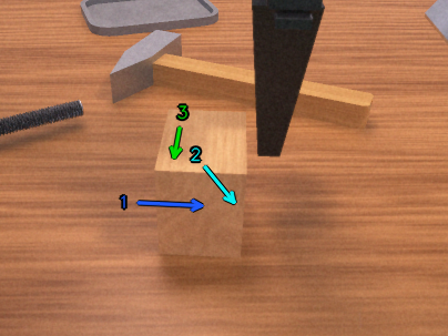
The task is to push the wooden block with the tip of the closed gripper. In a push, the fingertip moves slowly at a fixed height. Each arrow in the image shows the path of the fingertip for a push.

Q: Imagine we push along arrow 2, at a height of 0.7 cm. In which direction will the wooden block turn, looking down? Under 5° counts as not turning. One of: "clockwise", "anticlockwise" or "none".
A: clockwise
